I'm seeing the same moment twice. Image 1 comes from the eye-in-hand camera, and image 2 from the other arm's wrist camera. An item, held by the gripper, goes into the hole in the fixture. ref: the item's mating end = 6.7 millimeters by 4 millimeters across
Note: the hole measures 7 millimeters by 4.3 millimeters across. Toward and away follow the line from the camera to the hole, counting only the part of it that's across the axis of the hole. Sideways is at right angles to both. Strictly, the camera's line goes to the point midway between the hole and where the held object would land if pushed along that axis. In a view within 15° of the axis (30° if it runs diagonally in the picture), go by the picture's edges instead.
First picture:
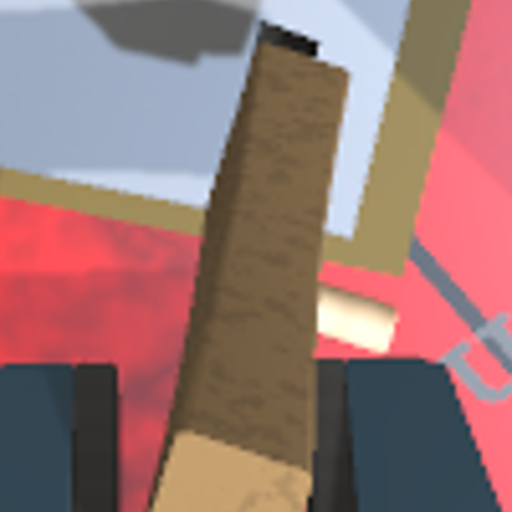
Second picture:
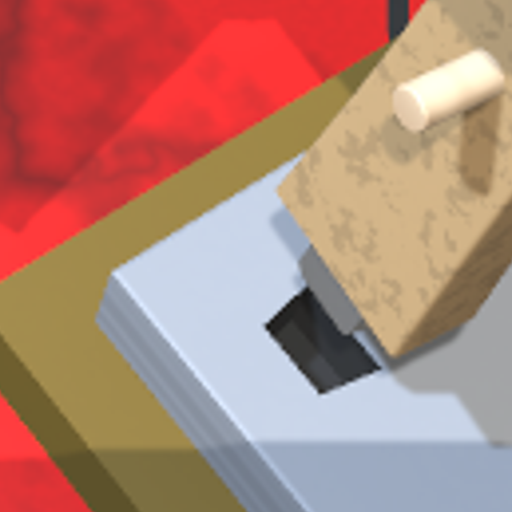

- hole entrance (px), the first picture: x=279, y=72
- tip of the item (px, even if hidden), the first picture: x=282, y=114
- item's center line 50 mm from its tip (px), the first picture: x=227, y=451
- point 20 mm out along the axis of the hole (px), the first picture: x=295, y=200
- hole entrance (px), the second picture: x=318, y=342
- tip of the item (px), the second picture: x=342, y=294
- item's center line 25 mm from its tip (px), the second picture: x=496, y=93
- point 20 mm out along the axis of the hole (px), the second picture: x=388, y=199
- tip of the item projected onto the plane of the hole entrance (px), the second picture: x=319, y=341
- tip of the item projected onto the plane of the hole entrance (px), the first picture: x=277, y=73
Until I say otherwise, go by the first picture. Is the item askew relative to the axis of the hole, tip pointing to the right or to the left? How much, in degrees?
right, 5°
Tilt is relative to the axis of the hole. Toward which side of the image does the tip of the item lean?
Right
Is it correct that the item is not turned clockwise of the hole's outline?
No
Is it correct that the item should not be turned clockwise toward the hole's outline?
Yes
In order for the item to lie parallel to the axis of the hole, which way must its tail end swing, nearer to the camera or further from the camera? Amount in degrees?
further, 5°
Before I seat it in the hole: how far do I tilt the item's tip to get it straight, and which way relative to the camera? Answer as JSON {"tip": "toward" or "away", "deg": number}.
{"tip": "toward", "deg": 5}
